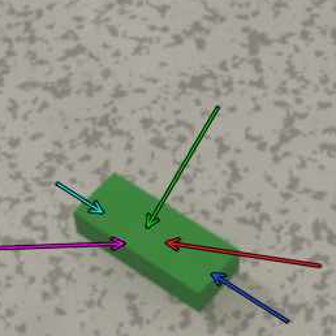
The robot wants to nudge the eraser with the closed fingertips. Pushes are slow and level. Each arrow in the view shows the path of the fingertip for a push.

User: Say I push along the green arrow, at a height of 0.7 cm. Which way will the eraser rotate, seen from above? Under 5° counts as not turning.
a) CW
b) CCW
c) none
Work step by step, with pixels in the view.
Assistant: The push goes from [217, 107] to [147, 226].
In the view, it goes mostly down.
The center of mass is at [155, 240].
The push's line passes left of the center of mass.
Pushing down, left of the center of mass, turns it counterclockwise.
Answer: b
